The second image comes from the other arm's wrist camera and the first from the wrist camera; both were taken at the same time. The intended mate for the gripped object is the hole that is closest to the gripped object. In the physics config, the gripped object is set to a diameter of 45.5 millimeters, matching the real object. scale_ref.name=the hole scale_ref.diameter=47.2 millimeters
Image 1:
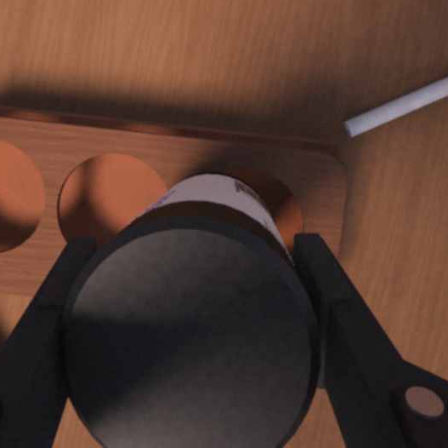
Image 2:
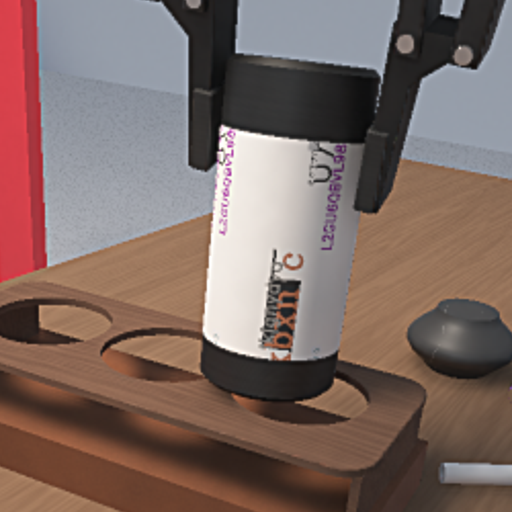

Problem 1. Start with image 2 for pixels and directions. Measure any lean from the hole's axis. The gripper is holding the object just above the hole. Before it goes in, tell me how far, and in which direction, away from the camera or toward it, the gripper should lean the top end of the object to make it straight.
5 degrees, toward the camera
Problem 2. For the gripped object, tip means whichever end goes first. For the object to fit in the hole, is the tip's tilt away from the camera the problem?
No
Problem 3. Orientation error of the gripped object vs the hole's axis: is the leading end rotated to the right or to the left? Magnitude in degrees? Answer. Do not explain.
Left, 1°
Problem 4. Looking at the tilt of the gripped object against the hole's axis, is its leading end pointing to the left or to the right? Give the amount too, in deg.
Left, 1°
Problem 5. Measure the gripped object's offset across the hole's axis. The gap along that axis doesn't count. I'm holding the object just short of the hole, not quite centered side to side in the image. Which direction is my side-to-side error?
Leftward.
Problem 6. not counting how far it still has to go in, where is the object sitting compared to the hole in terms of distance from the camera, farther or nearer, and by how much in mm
farther, 3 mm
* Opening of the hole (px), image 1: (243, 227)
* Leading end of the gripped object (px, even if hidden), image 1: (212, 229)
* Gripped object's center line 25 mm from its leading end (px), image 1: (209, 245)
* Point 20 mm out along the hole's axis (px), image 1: (245, 244)
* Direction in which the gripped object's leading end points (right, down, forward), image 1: [0.07, 0.04, 1.00]
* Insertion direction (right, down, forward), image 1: [0.07, -0.05, 1.00]
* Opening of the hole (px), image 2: (299, 391)
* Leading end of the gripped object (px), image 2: (266, 378)
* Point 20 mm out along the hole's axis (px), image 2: (306, 336)
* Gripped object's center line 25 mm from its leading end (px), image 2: (274, 307)
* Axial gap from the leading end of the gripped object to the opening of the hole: 2 mm
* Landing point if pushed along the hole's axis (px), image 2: (265, 383)
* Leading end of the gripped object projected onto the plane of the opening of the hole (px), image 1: (212, 228)
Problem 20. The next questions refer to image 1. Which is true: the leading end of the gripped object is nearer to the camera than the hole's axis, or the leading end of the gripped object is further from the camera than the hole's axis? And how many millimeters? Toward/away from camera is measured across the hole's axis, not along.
Further, 1 mm
